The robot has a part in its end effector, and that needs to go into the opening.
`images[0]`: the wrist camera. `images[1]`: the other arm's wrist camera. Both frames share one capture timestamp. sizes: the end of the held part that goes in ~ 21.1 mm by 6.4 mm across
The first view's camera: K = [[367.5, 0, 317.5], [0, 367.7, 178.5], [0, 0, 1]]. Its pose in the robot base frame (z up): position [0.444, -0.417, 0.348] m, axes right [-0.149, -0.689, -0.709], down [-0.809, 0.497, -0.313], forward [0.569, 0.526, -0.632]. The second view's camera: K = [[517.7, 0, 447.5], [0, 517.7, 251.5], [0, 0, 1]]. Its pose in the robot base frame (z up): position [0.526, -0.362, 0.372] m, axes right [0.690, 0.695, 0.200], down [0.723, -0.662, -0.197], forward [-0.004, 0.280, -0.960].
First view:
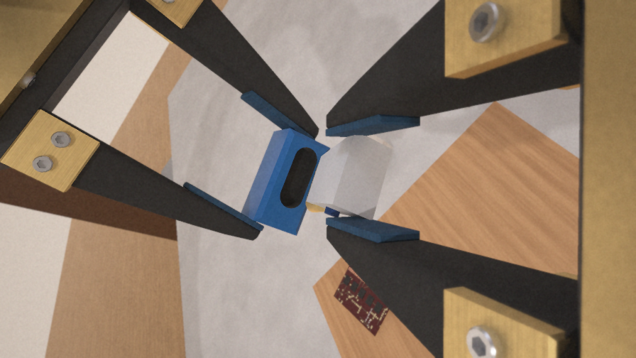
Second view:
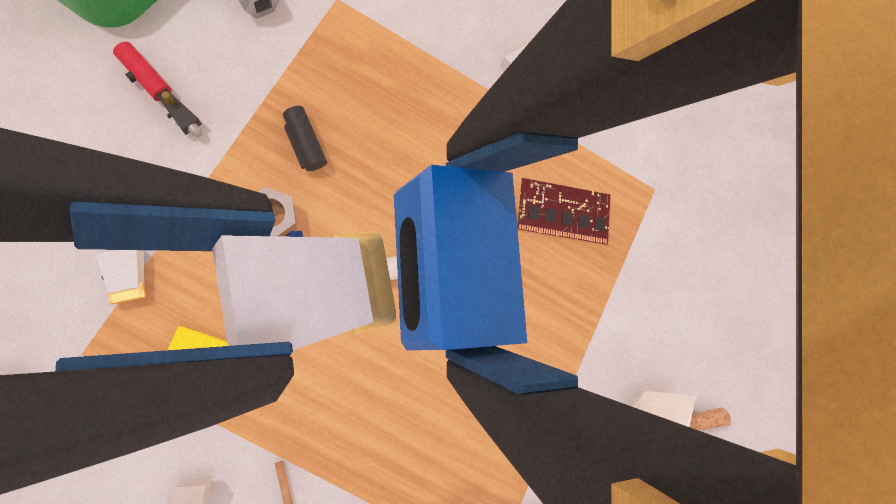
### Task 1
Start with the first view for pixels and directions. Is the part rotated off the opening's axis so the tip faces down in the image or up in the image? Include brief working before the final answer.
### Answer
Tip at x=318, y=185
30 mm back along its center line: x=360, y=176
If it were straight, that would be at x=360, y=192
The difference has a component of 16.0 px up in the image
At about 3.32 px/mm, that's 16.0 / 3.32 = 4.8 mm
Its rear end leans asin(4.8 / 30) = 9° that way, so its tip points down in the image
Final answer: down

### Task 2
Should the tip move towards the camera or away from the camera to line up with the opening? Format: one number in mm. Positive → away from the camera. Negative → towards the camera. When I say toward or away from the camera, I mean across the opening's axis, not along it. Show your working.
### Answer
The first view: tip at x=318, y=185, opening at x=298, y=177
The second view: tip at x=384, y=277, opening at x=409, y=273
Let g be the gap along the axis, d the offset away from the first view's camera, and s the offset downward in the first view
s ≈ 1.7 mm
In the first view it looks 7.8 mm out along the axis: 0.37 g + 0.93 d - 0.02 s = 7.8
In the second view it looks 5.5 mm out along the axis: 0.92 g + 0.36 d + 0.14 s = 5.5
Solving: g = 2.9 mm, d = 7.3 mm
Final answer: -7.3

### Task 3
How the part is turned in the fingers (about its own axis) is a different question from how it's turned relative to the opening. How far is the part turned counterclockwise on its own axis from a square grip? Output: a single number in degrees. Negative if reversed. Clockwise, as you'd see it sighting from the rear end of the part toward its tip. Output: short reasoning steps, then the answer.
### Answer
Across its tip, its midline runs from x=310, y=210 to x=326, y=161
Square in the fingers, that would run from x=320, y=211 to x=317, y=159
So it's rolled about 23° clockwise
Final answer: -23

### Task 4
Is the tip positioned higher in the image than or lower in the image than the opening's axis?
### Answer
lower

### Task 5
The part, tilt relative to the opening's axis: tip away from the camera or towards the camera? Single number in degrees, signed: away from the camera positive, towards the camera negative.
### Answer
2
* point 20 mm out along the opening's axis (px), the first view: x=321, y=180
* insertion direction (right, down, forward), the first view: [-0.42, -0.06, 0.91]
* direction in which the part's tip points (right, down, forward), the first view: [-0.41, 0.11, 0.90]
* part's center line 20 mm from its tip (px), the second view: x=292, y=293
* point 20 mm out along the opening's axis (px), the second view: x=312, y=274
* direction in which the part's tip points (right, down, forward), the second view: [0.84, -0.12, 0.53]
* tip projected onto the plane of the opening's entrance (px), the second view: x=396, y=277
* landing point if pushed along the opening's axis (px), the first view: x=315, y=185

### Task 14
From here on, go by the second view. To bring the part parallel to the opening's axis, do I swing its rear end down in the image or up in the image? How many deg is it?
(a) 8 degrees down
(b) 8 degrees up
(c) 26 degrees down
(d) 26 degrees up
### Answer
b

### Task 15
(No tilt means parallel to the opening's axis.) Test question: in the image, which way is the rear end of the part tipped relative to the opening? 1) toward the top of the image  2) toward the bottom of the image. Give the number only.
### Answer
2

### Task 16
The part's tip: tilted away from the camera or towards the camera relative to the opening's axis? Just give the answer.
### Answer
away

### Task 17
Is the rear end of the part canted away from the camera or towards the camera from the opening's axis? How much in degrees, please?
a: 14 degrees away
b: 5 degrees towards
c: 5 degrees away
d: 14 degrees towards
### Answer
b
